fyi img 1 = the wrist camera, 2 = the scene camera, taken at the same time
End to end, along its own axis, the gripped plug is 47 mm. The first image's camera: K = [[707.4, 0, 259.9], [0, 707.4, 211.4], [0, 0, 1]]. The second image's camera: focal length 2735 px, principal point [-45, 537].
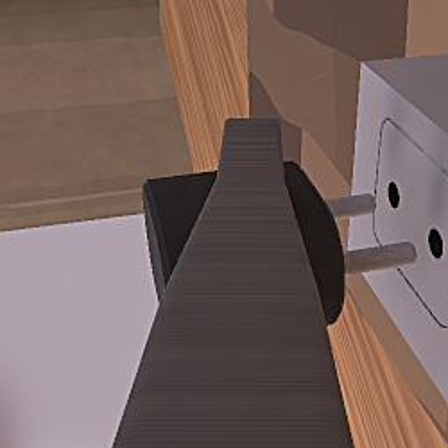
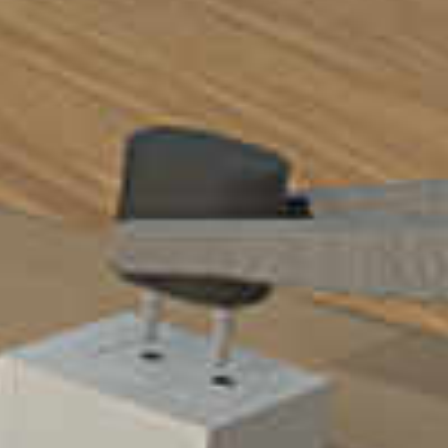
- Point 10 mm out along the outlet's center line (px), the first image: [365, 224]
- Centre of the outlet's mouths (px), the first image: [413, 218]
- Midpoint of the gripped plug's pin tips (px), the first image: [391, 226]
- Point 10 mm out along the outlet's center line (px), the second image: [193, 326]
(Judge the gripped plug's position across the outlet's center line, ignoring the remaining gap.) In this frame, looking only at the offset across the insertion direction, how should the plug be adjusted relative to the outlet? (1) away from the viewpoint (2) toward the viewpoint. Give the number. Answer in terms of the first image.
2
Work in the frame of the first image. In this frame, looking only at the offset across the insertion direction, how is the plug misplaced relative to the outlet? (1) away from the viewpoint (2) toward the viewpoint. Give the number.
1
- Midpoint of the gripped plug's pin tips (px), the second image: [181, 352]
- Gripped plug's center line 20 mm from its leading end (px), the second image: [192, 266]
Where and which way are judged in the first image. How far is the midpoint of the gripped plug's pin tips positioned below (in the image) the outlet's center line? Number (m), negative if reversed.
+0.0010
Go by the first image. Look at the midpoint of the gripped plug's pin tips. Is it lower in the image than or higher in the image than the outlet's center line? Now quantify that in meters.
0.0010 m lower
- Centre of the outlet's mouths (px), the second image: [187, 369]
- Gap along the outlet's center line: 0.0040 m
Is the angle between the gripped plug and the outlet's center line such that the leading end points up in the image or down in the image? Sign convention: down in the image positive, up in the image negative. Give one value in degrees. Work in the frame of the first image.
-1
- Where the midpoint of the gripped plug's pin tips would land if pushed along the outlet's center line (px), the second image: [178, 369]
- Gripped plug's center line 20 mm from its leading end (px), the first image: [294, 241]
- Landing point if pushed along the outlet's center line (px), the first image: [410, 223]
